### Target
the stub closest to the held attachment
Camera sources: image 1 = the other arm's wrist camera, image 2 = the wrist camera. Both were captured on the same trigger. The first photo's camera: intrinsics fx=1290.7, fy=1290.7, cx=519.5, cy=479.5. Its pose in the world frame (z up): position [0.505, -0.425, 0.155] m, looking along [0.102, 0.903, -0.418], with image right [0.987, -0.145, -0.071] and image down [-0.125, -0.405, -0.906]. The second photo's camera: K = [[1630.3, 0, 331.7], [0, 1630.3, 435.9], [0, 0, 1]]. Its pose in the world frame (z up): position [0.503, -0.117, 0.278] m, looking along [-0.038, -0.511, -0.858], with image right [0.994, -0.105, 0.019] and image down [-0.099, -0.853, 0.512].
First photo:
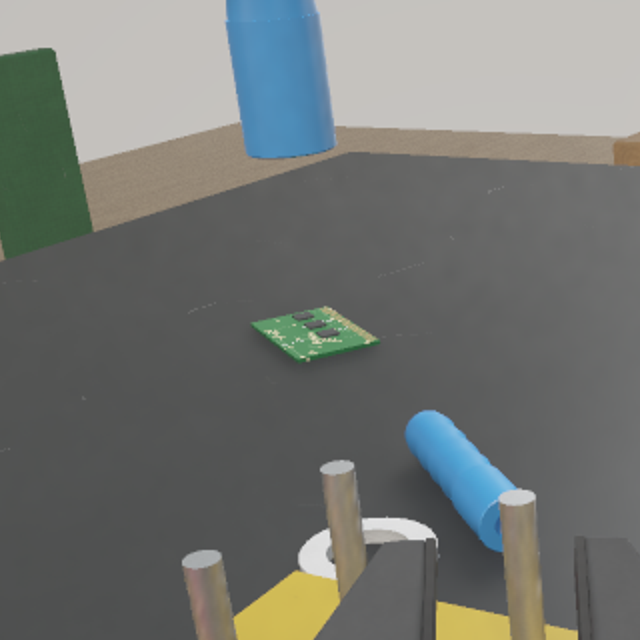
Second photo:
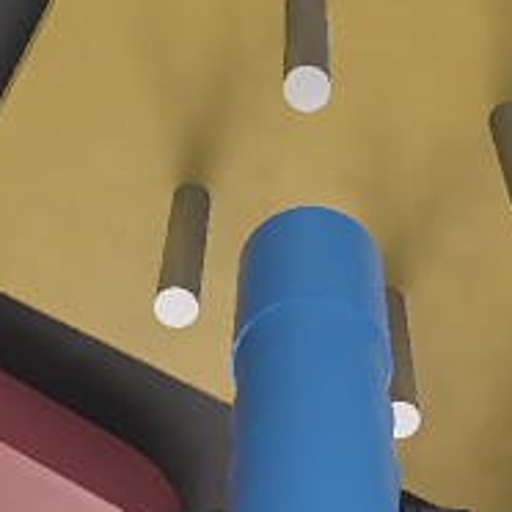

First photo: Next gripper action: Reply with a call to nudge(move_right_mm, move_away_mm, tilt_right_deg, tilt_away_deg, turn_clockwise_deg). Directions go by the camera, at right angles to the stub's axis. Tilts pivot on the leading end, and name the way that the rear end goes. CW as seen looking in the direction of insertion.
nudge(0.0, 0.0, 0, 0, 0)
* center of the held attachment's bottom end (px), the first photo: (291, 150)
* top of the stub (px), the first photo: (337, 467)
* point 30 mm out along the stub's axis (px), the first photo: (316, 319)
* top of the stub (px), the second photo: (307, 88)
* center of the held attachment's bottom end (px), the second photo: (309, 272)
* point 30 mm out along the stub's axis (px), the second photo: (308, 167)
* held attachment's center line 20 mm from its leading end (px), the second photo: (311, 358)
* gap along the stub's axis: 60.9 mm
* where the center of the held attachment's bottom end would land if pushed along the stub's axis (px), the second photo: (307, 88)
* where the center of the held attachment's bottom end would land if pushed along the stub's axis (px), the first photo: (337, 467)
